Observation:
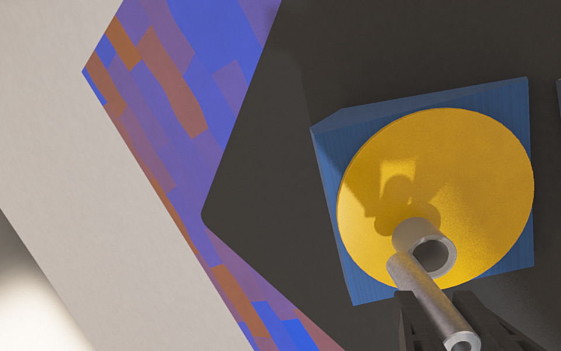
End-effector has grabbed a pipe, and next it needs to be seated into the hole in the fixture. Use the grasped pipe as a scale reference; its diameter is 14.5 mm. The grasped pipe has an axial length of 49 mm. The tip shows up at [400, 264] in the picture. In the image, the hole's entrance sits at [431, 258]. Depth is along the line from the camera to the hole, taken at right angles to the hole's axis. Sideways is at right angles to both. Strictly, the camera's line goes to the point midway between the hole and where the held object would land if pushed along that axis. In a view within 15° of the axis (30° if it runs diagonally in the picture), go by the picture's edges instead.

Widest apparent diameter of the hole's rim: 38 px
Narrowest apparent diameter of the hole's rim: 32 px
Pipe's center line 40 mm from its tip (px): [445, 327]
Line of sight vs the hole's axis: 39°
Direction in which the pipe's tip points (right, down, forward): [-0.06, -0.32, 0.95]
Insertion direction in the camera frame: [-0.01, -0.29, 0.96]
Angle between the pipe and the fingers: 6°
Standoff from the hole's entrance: 3 mm
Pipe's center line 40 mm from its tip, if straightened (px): [441, 325]
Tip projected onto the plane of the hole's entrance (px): [398, 261]
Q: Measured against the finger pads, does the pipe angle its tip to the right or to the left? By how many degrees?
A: Left, 5°
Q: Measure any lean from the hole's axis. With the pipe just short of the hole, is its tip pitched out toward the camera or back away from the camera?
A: Out toward the camera
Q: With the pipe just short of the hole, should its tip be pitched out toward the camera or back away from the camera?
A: Back away from the camera
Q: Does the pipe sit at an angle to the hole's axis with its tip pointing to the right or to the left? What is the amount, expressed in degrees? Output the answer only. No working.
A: Left, 1°
